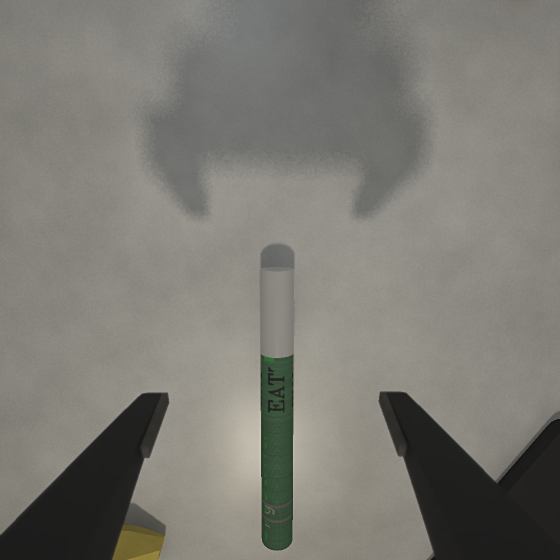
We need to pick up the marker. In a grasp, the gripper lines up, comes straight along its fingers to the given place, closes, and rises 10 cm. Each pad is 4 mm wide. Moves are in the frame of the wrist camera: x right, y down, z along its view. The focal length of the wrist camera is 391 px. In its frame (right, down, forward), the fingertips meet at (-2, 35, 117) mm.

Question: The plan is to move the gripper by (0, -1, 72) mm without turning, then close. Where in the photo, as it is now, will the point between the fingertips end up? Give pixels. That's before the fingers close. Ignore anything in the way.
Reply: (277, 349)

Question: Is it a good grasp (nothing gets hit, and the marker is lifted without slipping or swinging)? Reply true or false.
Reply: true
